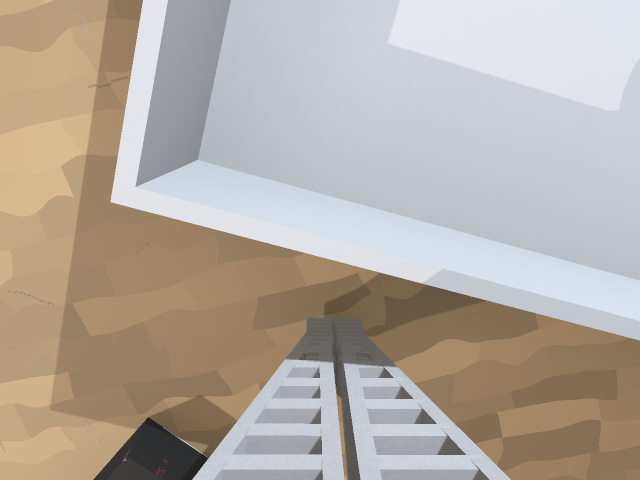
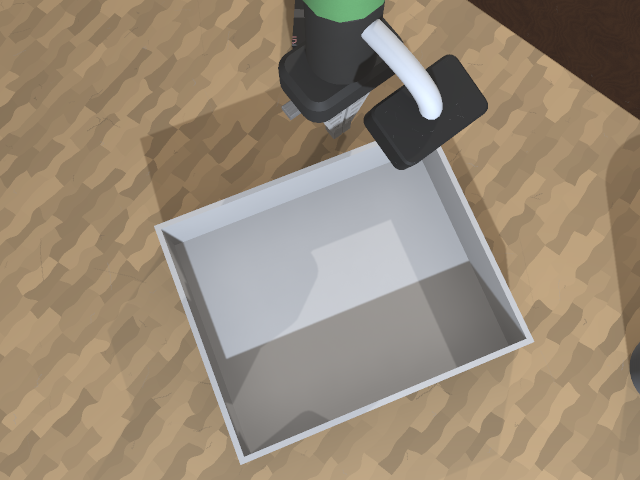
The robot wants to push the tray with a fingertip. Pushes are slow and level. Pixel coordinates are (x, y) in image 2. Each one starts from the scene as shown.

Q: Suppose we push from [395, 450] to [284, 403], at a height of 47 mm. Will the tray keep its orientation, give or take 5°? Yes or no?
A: No

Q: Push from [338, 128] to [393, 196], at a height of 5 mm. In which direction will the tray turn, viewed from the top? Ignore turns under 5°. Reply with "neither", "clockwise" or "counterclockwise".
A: clockwise

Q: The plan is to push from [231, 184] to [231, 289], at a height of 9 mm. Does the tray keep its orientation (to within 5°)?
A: No.
